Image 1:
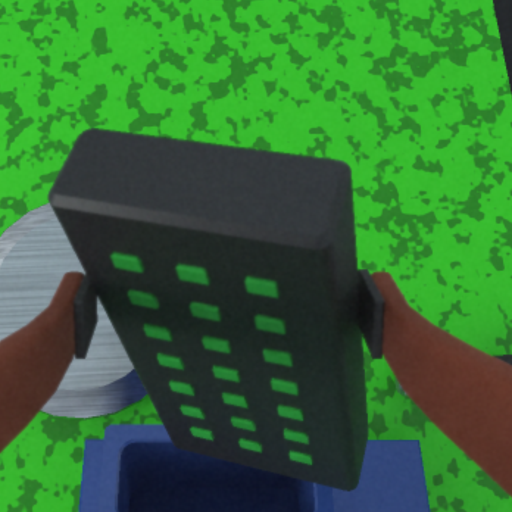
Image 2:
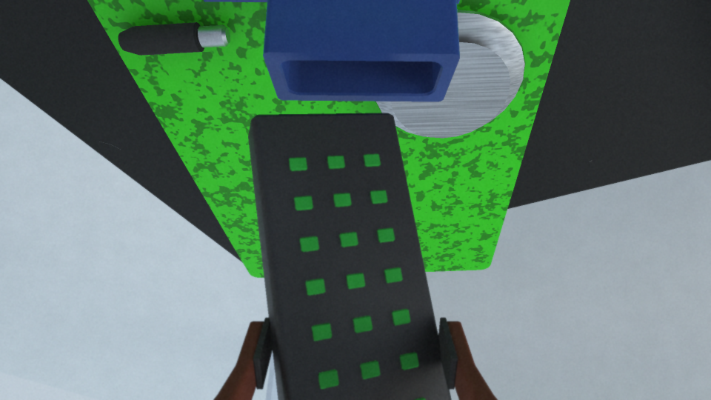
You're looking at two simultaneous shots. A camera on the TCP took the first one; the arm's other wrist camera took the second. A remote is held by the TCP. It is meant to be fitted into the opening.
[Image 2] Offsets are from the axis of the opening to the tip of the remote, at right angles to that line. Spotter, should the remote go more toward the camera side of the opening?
Yes
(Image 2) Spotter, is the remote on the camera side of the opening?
No
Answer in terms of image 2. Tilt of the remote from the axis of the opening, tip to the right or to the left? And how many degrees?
Left, 10.2°
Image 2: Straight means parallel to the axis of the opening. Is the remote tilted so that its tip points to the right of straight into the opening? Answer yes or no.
no
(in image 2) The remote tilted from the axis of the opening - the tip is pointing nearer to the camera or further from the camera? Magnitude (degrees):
Nearer, 1.0°
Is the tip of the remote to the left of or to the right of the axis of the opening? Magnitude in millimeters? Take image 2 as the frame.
Left, 13 mm
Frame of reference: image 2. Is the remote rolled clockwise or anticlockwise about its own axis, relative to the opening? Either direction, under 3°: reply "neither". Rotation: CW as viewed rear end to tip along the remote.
Clockwise
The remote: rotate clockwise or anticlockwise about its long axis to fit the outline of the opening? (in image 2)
Anticlockwise
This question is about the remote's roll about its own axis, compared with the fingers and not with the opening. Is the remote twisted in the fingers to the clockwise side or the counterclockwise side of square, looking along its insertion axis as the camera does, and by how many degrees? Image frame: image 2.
the clockwise side, 17.6 degrees
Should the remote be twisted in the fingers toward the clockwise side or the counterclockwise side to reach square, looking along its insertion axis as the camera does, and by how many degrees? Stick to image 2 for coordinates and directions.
the counterclockwise side, 17.6 degrees
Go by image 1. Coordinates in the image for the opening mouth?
[216, 479]
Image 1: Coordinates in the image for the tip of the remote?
[269, 438]
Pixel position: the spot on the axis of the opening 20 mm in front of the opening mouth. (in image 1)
[217, 451]
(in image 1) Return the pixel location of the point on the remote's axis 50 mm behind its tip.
[241, 341]
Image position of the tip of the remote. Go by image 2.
[321, 123]
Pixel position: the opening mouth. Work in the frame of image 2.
[360, 79]
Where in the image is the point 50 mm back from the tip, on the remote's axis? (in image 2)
[345, 274]
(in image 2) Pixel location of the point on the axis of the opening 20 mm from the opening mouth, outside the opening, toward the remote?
[360, 136]
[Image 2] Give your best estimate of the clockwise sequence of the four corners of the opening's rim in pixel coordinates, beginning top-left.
[279, 61], [442, 62], [431, 95], [289, 94]
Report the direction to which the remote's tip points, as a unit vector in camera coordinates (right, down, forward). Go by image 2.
[-0.16, -0.96, 0.24]
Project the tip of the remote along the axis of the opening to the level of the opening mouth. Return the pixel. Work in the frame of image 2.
[322, 88]
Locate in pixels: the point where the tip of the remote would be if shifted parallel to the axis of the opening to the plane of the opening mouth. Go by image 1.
[266, 456]
